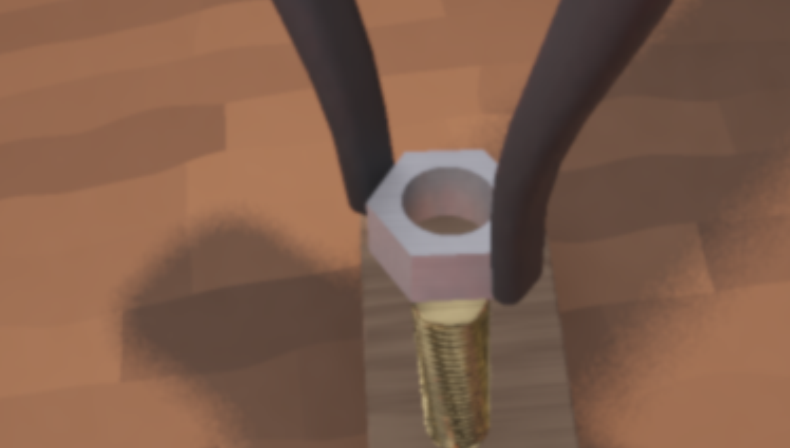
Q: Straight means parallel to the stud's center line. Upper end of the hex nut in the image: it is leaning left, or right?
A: right

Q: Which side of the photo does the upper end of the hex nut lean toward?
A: The right.

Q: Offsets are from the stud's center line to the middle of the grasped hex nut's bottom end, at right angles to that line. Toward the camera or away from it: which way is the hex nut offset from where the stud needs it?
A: Away

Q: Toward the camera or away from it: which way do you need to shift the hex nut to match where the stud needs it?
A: Toward

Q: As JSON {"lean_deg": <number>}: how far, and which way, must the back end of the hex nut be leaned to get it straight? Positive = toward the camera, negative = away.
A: {"lean_deg": 4}

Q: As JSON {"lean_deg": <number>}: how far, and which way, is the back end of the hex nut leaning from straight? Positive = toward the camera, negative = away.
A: {"lean_deg": -4}
